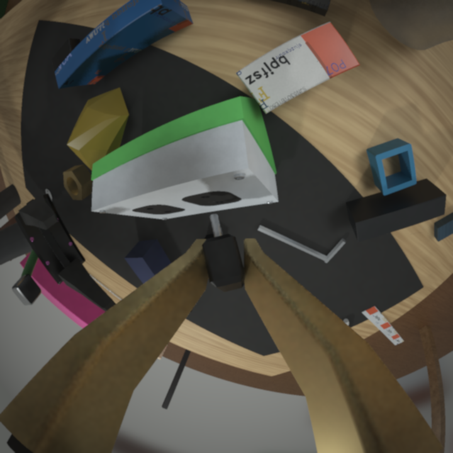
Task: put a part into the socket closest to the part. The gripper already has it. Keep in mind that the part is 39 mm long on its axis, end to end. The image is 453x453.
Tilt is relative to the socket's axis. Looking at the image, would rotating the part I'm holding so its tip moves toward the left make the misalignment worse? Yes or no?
Yes

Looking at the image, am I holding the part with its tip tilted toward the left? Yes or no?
Yes

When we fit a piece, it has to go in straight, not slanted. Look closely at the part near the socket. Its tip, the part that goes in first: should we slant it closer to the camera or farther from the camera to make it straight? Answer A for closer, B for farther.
A

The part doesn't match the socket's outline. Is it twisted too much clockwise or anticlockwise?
clockwise
